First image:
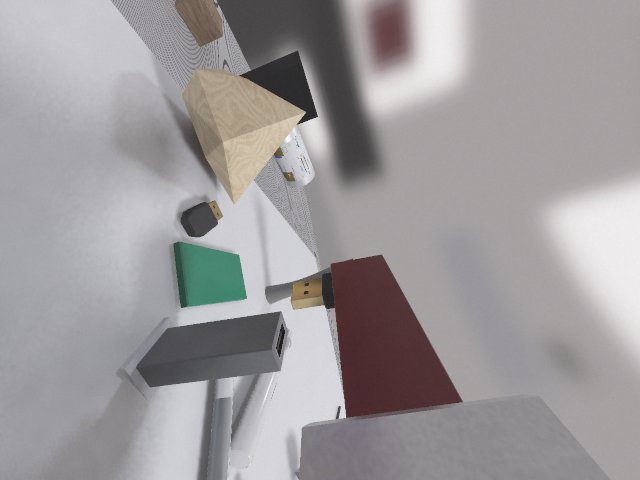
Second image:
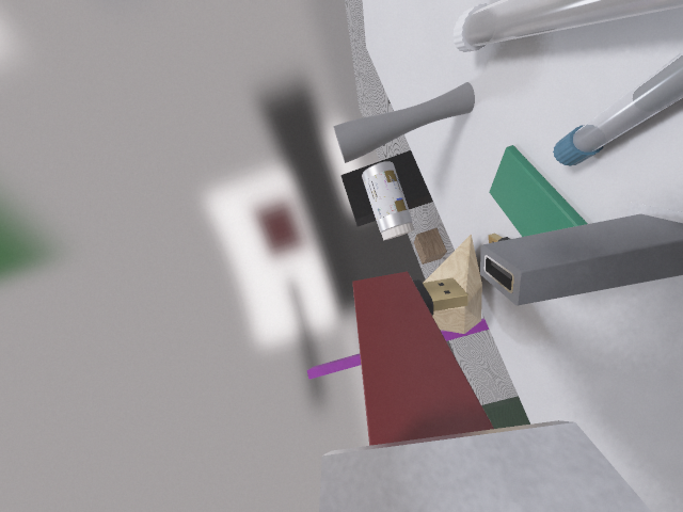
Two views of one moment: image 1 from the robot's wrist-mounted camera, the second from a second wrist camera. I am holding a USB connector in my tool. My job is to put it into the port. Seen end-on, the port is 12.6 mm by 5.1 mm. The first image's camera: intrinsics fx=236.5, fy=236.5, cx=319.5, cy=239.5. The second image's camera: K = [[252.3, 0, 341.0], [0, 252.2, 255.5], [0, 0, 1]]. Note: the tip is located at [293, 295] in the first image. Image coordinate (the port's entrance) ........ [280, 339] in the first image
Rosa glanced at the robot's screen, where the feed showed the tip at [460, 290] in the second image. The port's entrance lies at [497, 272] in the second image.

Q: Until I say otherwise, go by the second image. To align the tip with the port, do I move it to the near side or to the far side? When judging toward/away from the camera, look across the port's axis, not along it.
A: Near side

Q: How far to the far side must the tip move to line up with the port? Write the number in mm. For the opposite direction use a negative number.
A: -15

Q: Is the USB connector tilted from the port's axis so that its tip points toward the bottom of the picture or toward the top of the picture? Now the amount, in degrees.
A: Down, 1 deg

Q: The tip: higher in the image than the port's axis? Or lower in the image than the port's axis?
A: Lower

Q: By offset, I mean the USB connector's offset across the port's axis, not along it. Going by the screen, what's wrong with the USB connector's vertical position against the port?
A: It's low
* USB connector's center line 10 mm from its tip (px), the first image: [318, 291]
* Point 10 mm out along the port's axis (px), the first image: [307, 335]
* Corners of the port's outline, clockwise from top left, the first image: [281, 321], [285, 331], [279, 358], [275, 348]
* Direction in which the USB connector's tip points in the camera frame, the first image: [-0.98, 0.17, 0.07]
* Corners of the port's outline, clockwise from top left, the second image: [486, 256], [512, 275], [511, 291], [485, 270]
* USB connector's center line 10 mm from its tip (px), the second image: [432, 295]
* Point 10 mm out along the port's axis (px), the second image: [463, 279]
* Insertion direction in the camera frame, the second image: [0.98, -0.19, -0.04]
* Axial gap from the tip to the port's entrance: 6 mm
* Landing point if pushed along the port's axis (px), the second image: [478, 287]
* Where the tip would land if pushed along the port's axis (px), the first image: [277, 297]
